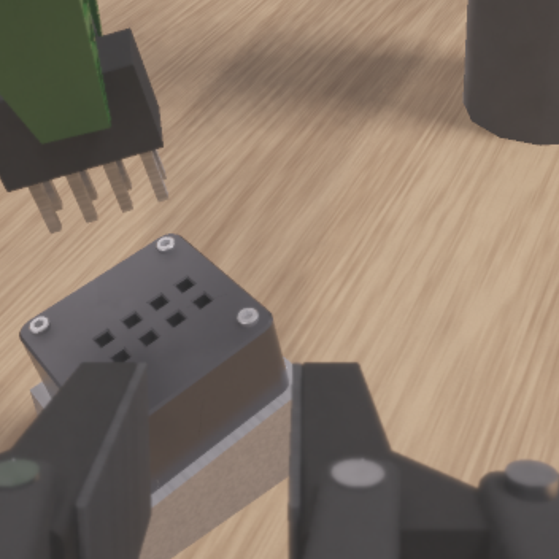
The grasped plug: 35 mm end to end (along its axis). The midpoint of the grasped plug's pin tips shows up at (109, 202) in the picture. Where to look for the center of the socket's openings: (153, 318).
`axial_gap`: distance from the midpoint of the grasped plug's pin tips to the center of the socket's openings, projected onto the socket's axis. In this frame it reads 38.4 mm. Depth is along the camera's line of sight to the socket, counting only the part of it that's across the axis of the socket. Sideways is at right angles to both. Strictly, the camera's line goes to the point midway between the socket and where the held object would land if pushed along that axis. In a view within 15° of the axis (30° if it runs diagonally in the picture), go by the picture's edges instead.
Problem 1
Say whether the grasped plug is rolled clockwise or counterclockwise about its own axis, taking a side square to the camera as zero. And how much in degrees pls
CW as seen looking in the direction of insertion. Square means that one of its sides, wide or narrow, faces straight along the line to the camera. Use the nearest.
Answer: 12 deg clockwise
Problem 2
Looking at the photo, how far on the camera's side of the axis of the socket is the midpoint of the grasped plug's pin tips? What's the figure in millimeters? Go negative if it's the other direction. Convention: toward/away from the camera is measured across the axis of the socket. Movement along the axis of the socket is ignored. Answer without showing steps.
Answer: 0.0
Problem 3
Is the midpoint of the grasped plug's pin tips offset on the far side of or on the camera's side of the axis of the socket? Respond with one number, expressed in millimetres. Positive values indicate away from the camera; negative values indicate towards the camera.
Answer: 0.0
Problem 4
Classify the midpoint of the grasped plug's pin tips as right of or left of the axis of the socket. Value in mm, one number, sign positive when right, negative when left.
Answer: 0.1
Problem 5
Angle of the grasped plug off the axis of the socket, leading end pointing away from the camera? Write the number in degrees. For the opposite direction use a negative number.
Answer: -5
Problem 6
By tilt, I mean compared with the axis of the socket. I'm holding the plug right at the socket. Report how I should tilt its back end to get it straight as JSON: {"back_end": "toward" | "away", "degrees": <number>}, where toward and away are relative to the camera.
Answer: {"back_end": "toward", "degrees": 5}
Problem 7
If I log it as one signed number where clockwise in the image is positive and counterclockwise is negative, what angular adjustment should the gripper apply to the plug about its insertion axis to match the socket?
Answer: -28°
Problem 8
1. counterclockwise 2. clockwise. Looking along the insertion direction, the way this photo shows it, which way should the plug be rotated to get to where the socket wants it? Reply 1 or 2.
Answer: 1
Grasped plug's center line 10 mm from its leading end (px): (94, 166)
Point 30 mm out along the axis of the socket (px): (119, 230)
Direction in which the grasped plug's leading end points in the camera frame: [0.21, 0.80, 0.56]
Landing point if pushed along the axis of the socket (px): (154, 318)
